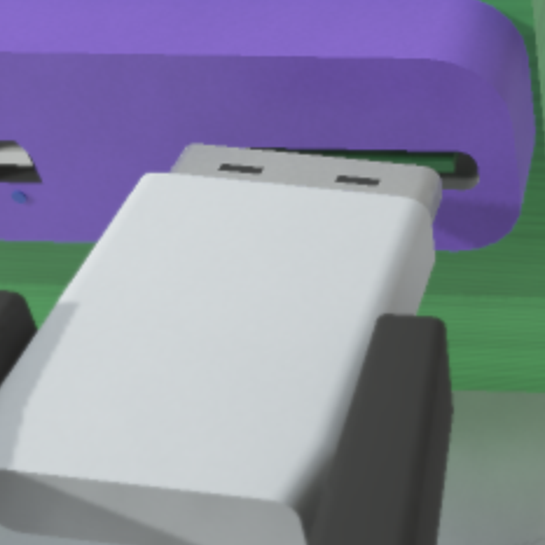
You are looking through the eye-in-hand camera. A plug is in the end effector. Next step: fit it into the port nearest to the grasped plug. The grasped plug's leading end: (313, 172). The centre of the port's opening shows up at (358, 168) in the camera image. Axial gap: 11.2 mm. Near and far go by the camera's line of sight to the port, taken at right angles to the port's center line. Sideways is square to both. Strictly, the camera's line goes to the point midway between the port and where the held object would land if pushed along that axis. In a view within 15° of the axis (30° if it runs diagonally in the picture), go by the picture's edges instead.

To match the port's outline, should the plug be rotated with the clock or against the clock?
against
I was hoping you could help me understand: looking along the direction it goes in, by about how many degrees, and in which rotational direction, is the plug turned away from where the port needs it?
3° clockwise
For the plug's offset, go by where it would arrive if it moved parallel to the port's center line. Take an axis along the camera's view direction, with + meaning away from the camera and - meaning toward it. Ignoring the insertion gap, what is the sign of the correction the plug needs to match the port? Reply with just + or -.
+
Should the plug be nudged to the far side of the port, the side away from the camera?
Yes
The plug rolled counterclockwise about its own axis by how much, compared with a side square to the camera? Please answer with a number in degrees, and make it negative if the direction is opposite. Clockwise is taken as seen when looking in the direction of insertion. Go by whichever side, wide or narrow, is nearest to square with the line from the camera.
27
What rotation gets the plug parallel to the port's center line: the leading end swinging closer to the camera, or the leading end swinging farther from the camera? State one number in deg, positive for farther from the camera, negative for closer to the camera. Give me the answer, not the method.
1
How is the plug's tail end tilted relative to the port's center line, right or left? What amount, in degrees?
Left, 2 degrees
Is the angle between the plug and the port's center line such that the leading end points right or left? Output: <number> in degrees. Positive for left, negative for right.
-2
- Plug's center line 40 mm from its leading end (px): (175, 448)
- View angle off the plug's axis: 46 degrees
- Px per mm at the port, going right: 7.7
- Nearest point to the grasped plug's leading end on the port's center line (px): (336, 226)
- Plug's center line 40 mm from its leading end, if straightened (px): (195, 449)
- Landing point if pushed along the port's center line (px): (338, 116)
